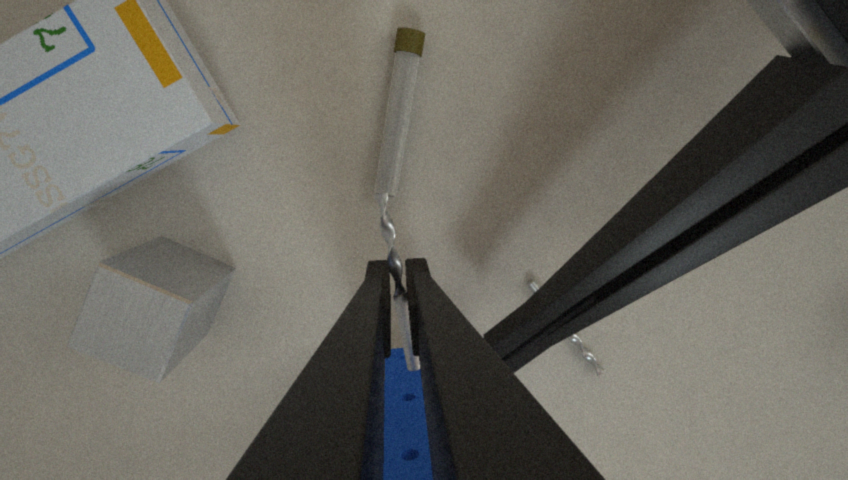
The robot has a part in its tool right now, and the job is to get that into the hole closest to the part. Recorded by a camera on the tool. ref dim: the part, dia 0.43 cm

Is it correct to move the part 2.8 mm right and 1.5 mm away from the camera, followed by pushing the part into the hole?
No. That move goes the wrong way. Tilt the part's tail end 5° right, pivoting on its leading end. Move the part 2.8 mm left and 1.5 mm away from the camera. Then guide it straight in.
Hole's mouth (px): (408, 396)
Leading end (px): (414, 368)
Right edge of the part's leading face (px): (420, 367)
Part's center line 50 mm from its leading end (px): (382, 203)
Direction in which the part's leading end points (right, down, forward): [0.17, 0.96, 0.20]
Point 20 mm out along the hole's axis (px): (402, 334)
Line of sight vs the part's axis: 64°
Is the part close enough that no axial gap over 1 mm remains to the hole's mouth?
No
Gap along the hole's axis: 9.6 mm
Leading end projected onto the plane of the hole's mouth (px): (417, 398)
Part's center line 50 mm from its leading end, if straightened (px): (399, 201)
